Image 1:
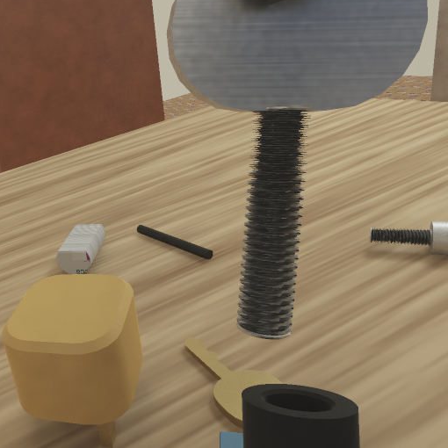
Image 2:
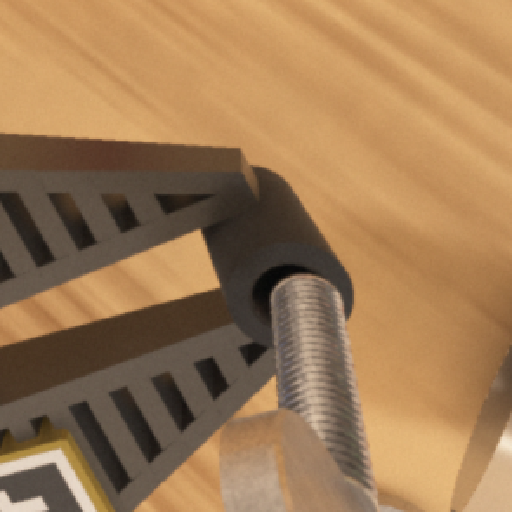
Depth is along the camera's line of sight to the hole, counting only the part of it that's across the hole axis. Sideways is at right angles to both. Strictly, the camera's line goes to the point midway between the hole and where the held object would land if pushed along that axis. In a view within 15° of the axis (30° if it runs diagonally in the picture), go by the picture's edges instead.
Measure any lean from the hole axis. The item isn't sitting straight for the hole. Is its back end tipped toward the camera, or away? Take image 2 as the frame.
Away
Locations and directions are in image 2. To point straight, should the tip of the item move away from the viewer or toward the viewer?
away
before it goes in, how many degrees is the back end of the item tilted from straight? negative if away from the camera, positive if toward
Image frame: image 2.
-3°
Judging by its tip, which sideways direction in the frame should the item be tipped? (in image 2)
Left
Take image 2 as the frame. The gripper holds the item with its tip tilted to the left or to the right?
The tip is tilted to the right.
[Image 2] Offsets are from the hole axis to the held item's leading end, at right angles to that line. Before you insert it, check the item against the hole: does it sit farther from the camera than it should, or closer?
Closer
